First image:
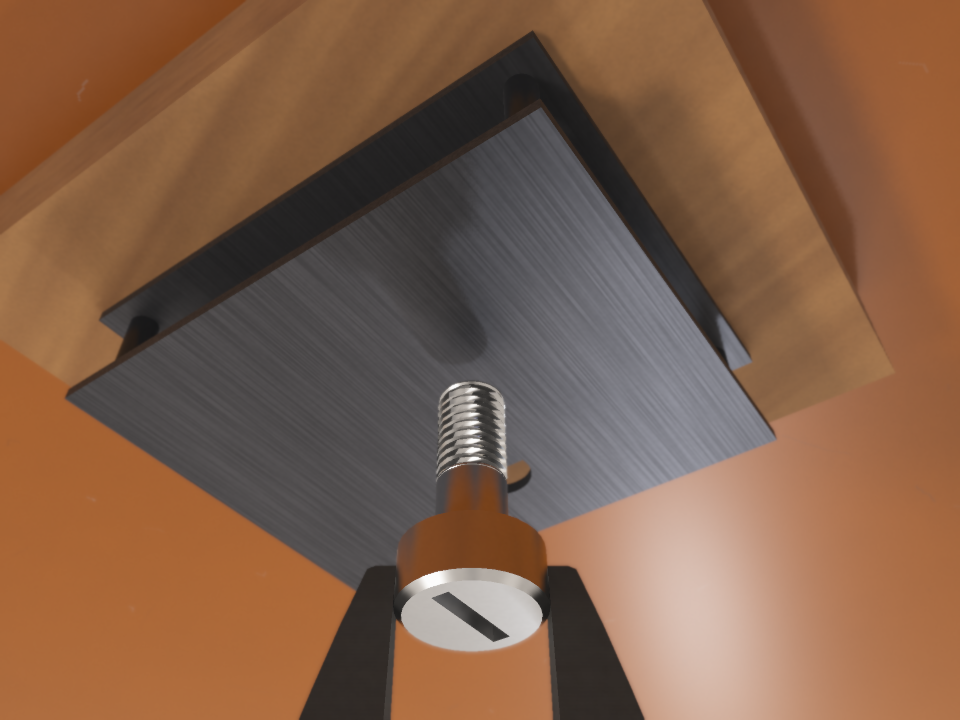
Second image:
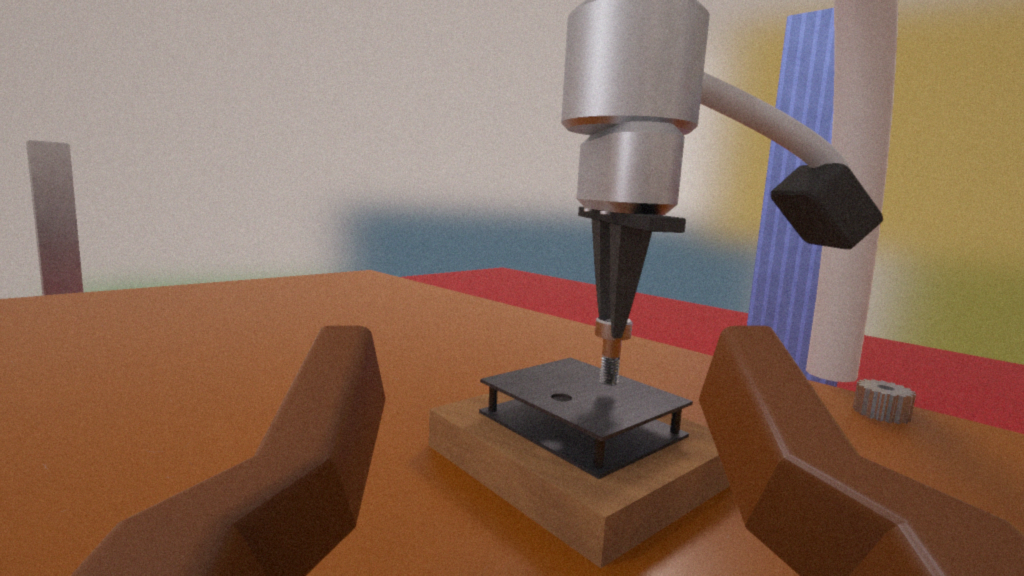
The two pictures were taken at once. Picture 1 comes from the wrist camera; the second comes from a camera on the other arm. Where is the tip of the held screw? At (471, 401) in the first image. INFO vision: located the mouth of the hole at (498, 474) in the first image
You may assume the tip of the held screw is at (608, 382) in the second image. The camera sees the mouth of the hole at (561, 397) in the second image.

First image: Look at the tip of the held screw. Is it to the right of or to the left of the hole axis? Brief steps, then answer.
Leading end at (471, 401), hole at (498, 474)
Gap along the axis ≈ 6.7 mm
Pushed straight in, it lands at (471, 369)
Its miss has a component of 25.5 px to the left
Scale that way ≈ 6.09 px/mm
Offset = 25.5 / 6.09 = 4.2 mm
=> left
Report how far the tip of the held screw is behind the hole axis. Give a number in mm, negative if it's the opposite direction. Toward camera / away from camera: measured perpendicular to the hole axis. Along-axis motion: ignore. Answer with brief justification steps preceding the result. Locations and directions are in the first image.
The first image: leading end at (471, 401), hole at (498, 474)
The second image: leading end at (608, 382), hole at (561, 397)
Let g be the gap along the axis, d the offset away from the first image's camera, and s the offset to the right in the first image
s ≈ -4.2 mm
In the first image it looks -10.9 mm out along the axis: 0.79 g + 0.61 d + 0.01 s = -10.9
In the second image it looks 24.7 mm across the axis (right is positive): -0.97 d + 0.24 s = 24.7
Solving: g = 6.7 mm, d = -26.5 mm
=> -26.5
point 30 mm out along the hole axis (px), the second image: (565, 342)
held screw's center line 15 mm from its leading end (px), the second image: (611, 355)
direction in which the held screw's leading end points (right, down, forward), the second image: [-0.05, 0.98, 0.18]
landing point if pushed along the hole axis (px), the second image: (607, 394)
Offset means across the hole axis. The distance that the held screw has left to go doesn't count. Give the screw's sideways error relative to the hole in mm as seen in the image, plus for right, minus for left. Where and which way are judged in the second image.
+24.2 mm
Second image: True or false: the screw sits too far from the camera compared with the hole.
True
